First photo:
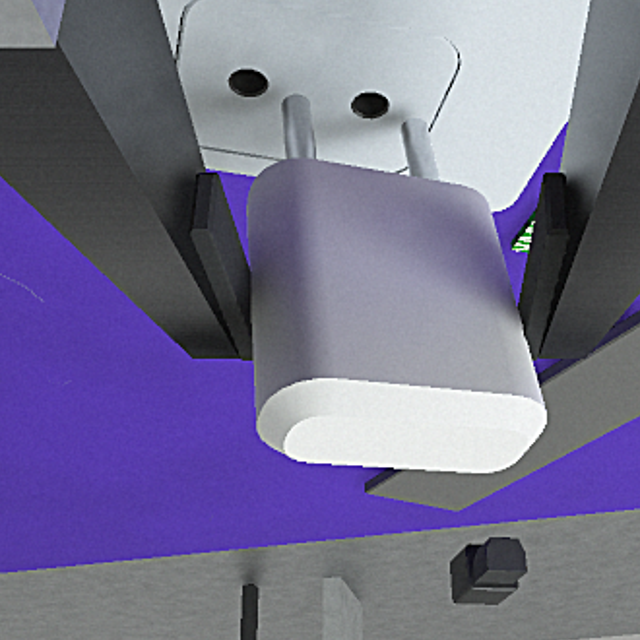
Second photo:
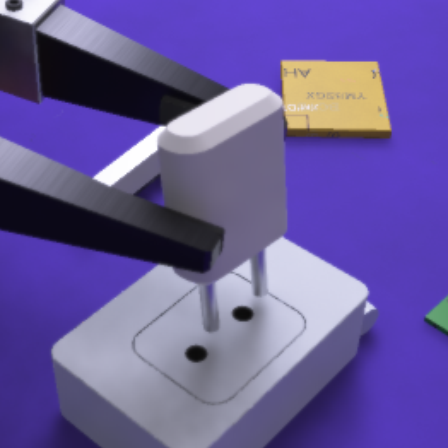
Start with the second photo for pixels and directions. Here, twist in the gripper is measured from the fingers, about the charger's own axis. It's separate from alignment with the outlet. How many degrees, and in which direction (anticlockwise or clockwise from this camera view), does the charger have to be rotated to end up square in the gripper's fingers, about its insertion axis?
20°, anticlockwise
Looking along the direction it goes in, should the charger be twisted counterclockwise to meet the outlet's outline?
Yes.
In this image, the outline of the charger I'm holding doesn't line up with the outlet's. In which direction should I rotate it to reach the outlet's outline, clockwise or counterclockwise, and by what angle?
Counterclockwise, 3°.
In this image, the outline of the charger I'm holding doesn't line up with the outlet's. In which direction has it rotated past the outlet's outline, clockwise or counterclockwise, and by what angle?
Clockwise, 3°.
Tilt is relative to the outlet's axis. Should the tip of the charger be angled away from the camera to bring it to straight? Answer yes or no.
yes
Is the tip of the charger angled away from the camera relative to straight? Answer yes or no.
no
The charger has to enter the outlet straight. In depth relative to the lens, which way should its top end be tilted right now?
Toward the lens
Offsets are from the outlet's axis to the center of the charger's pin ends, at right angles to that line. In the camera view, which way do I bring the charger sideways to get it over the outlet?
To the left
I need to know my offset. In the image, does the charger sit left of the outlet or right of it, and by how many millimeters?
Right of it, 4 mm
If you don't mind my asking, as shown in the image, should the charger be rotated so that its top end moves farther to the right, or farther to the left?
Its top end should move 6° farther to the right.
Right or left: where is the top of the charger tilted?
left
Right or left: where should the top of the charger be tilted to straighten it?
right
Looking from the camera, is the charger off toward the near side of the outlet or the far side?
Far side
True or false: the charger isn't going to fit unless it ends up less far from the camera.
True
